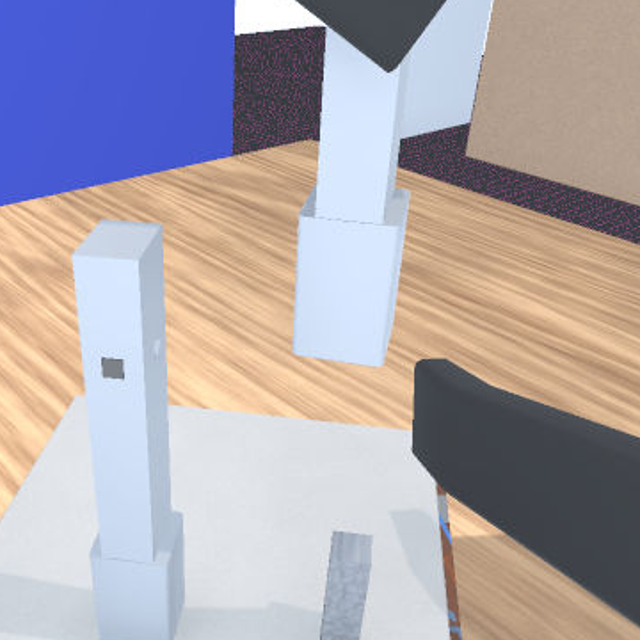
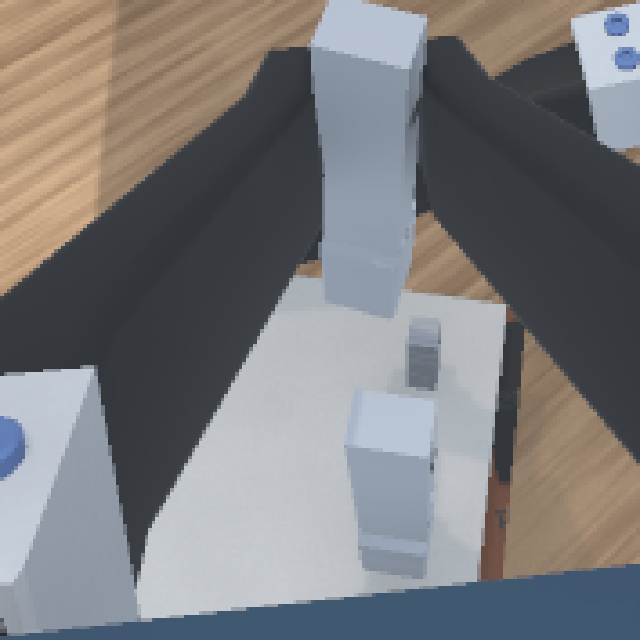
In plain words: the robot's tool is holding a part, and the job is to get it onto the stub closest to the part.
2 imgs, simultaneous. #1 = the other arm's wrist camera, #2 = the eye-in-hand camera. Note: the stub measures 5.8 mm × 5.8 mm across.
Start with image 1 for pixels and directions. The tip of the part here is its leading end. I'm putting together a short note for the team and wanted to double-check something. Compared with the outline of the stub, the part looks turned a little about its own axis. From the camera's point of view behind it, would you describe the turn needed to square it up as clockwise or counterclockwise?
Counterclockwise
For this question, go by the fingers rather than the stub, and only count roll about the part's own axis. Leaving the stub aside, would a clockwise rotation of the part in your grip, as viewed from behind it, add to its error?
Yes
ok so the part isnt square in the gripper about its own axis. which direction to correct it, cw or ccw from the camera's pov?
ccw
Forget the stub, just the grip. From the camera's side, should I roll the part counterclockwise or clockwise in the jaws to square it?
counterclockwise
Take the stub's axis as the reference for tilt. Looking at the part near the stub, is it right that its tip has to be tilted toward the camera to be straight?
Yes
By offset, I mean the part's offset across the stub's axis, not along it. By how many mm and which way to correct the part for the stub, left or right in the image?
5 mm right
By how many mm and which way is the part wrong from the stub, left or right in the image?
5 mm left
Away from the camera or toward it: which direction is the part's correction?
Toward the camera.
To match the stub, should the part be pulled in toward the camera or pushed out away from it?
Pulled in
